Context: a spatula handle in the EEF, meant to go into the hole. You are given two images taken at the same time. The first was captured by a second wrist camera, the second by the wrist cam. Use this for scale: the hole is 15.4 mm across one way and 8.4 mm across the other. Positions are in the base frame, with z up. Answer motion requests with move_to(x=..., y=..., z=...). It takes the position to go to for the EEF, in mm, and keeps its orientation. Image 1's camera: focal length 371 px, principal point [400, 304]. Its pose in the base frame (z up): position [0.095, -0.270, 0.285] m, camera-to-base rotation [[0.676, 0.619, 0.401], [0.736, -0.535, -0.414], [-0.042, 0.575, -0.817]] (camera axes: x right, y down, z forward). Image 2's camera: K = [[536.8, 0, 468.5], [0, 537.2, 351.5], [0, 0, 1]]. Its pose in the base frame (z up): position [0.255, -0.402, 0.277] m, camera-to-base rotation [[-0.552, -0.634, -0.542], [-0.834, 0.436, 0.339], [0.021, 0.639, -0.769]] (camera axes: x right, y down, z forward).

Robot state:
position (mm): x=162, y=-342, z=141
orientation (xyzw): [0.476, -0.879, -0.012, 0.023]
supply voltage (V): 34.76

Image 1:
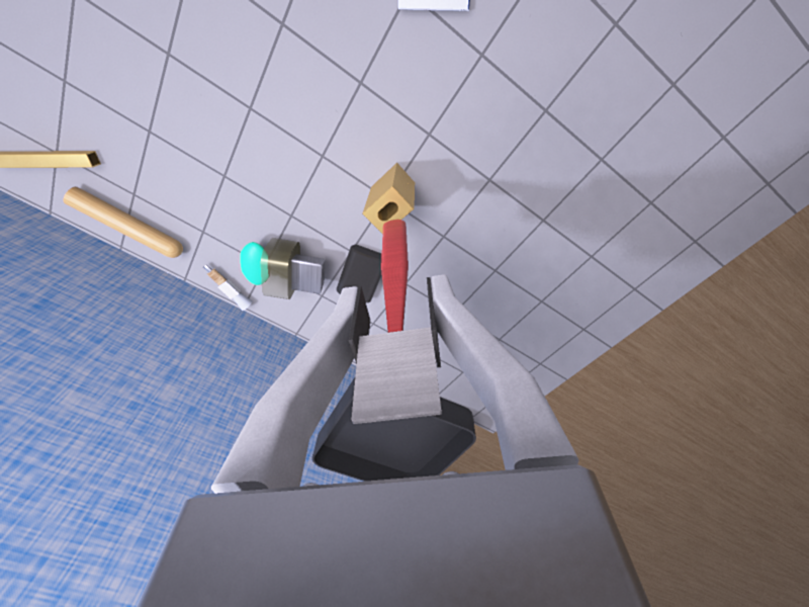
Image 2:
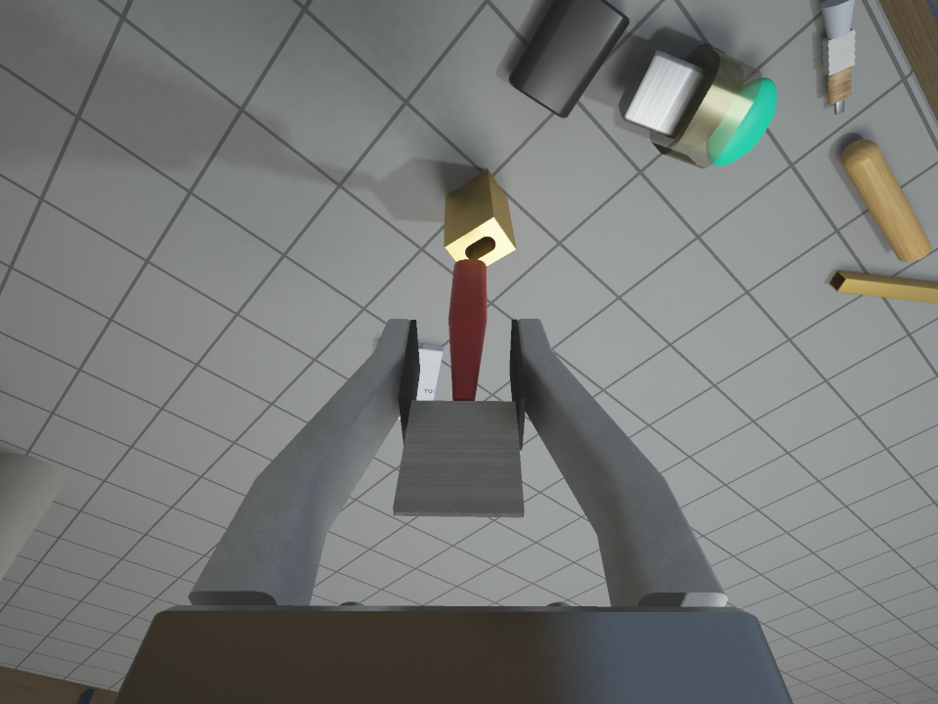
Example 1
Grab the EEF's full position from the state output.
x=162, y=-342, z=141
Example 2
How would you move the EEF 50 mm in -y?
move_to(x=162, y=-392, z=141)
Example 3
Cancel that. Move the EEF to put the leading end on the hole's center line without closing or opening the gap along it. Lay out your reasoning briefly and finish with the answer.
Now at x=162, y=-342, z=141
Move by x=-4, y=-3, z=0
x: 162 - 4 = 158
y: -342 - 3 = -345
z: 141 + 0 = 141
=> move_to(x=158, y=-345, z=141)
